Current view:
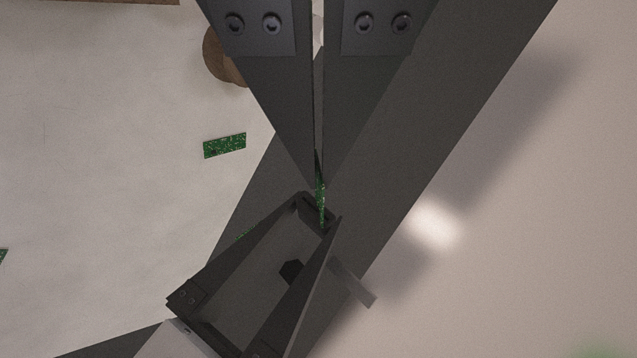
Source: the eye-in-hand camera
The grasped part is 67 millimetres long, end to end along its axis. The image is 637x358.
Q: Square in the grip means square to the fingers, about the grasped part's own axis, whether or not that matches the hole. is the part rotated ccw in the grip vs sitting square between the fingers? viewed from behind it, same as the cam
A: yes
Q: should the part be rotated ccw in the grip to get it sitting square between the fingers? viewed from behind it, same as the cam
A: no
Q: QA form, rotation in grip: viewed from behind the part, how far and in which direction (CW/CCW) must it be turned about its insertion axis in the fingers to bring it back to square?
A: 9.9° CW
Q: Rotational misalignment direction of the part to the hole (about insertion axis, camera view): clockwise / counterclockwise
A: clockwise
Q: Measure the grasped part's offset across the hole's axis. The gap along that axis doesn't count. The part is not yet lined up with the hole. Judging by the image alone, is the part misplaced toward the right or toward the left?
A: Toward the right
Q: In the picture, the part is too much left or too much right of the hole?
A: Too much right
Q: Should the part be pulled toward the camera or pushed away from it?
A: pushed
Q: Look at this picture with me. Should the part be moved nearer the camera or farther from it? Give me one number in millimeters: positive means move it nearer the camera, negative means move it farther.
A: -3.0 mm
